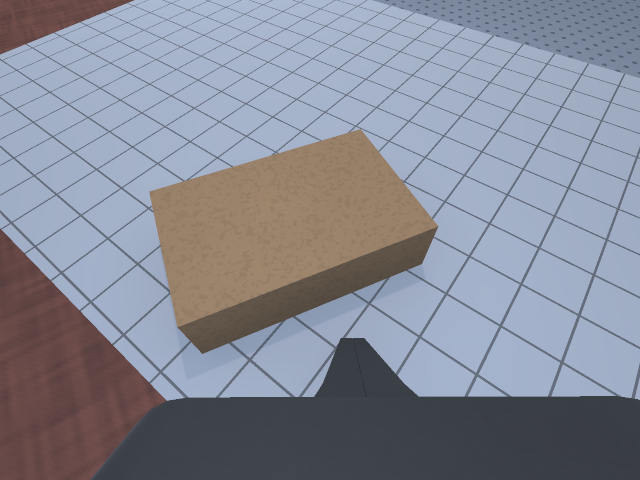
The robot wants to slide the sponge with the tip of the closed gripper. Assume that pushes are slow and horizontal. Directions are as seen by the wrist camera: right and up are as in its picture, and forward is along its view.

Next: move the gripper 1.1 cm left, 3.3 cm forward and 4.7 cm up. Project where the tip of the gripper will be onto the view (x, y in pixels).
[322, 221]

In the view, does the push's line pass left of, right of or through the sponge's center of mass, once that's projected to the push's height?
Right of it

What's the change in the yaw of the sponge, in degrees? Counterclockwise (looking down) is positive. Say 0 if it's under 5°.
27
